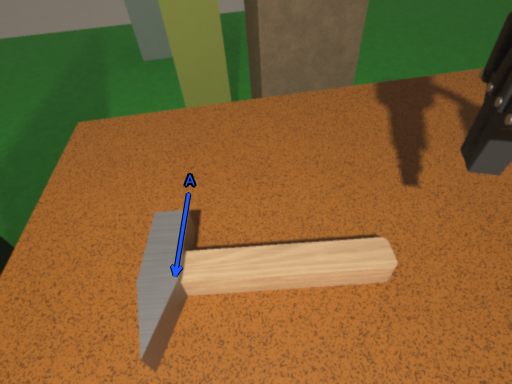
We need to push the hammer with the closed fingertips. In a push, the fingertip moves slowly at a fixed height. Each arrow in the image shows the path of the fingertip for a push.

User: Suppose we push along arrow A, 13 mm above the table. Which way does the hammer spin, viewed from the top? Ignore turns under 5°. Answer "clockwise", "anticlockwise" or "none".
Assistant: none
